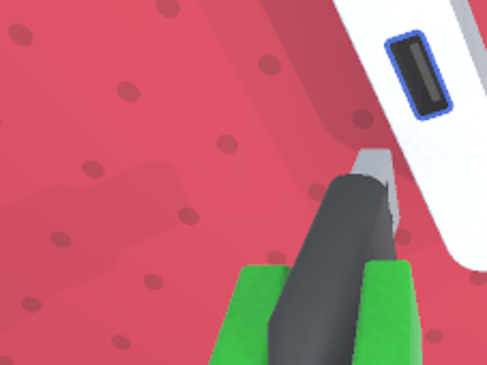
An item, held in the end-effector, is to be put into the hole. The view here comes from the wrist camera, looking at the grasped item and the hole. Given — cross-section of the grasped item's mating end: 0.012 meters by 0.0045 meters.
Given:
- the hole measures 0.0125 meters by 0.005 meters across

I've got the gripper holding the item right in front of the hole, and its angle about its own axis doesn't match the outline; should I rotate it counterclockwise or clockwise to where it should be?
Rotate it 17° counterclockwise.
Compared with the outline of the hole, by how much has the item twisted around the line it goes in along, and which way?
Clockwise, 17°.
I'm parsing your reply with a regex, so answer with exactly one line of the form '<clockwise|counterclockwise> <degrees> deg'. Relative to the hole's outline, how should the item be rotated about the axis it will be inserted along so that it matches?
counterclockwise 17 deg
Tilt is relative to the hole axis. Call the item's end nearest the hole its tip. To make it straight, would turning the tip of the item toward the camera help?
No
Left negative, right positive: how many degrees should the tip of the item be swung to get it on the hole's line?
-4°
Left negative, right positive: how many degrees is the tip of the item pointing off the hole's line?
4°
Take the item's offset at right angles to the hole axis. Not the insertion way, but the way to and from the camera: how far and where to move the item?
12 mm closer to the camera
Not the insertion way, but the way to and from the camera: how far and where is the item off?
12 mm too far from the camera
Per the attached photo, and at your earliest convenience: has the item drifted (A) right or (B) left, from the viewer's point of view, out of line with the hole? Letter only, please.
B
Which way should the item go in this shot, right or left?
It should go right.
